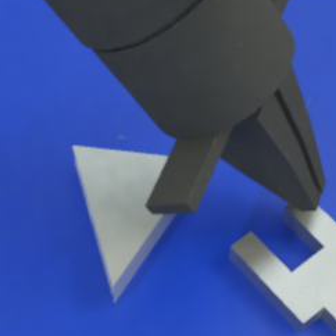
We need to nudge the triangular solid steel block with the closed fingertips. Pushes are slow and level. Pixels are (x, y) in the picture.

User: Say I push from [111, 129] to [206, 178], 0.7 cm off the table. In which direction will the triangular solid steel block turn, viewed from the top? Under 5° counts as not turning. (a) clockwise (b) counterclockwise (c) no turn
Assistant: a
